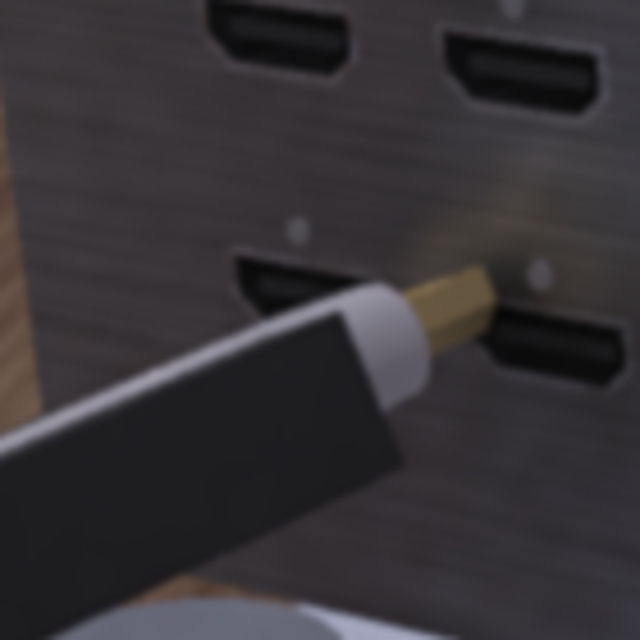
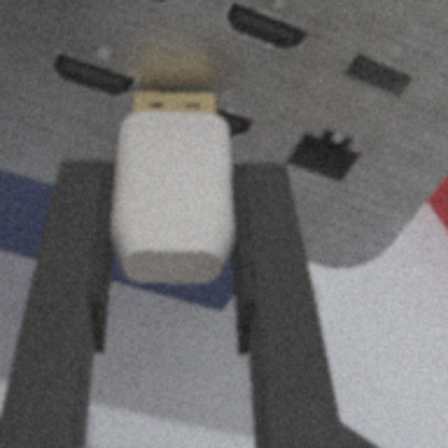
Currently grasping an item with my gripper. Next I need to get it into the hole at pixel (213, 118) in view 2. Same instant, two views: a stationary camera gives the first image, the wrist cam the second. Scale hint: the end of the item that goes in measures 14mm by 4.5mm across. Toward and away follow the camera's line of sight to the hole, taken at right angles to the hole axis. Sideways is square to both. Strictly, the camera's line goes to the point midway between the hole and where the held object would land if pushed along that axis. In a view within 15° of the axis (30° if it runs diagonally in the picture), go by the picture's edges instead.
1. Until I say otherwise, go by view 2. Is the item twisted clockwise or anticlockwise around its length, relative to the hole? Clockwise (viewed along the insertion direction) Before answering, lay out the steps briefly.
Across its leading end, its midline runs from (135,102) to (214,103)
Matched to the hole, that would run from (138,89) to (210,116)
So it's rolled about 23° anticlockwise
So: Anticlockwise

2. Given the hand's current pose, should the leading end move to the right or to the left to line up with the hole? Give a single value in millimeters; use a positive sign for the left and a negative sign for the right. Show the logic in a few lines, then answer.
Leading end at (174,102), hole at (213,118)
Gap along the axis ≈ 2.4 mm
Pushed straight in, it lands at (174,95)
Its miss has a component of 37.4 px to the left
Scale that way ≈ 5.51 px/mm
Offset = 37.4 / 5.51 = 6.8 mm
So: -6.8

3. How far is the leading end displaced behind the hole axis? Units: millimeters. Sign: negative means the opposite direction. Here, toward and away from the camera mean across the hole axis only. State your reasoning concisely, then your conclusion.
View 2: leading end at (174,102), hole at (213,118)
View 1: leading end at (434,315), hole at (548,345)
Let g be the gap along the axis, d the offset away from view 2's camera, and s the offset to the right in view 2
s ≈ -6.8 mm
In view 2 it looks -3.5 mm out along the axis: 0.58 g + 0.82 d + 0.03 s = -3.5
In view 1 it looks 6.4 mm out along the axis: 0.72 g - 0.7 s = 6.4
Solving: g = 2.3 mm, d = -5.6 mm
So: -5.6

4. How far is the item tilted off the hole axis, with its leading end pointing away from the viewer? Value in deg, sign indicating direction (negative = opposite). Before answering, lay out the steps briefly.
If it were straight, the item would be seen about 34° from end-on
It's seen about 33° from end-on
Its back end leans 34 - 33 = 1° toward the viewer, so its leading end points away from the viewer
So: 1

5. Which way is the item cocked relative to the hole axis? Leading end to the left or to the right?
Right

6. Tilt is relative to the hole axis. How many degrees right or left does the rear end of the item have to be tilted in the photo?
2° right.
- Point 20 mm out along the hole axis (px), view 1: (362,438)
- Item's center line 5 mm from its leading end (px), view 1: (386,336)
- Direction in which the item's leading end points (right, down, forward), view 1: [0.59, -0.27, 0.76]
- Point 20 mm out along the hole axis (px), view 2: (221,187)
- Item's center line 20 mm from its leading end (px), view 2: (173,171)
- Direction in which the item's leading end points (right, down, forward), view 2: [0.00, -0.66, 0.75]
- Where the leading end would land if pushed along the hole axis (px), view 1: (455,304)

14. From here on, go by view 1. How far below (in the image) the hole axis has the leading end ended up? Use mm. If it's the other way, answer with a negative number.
-5.6
